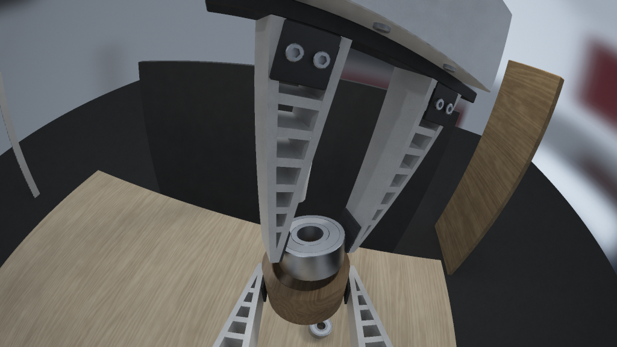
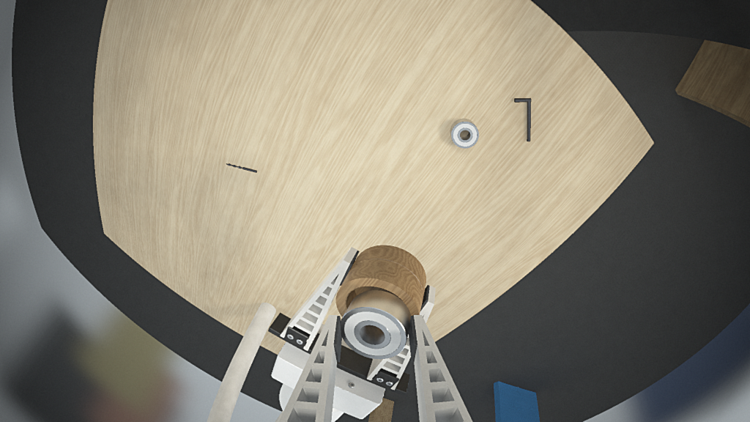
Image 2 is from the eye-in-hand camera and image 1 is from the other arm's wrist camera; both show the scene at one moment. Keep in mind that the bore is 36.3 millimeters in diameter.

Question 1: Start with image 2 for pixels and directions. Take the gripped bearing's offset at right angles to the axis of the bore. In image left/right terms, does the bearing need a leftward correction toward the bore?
Yes
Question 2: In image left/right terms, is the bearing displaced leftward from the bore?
No
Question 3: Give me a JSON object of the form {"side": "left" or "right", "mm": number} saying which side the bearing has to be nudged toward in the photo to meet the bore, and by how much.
{"side": "left", "mm": 3.0}
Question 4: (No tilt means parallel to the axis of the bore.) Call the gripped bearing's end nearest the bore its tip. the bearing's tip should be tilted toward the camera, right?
yes
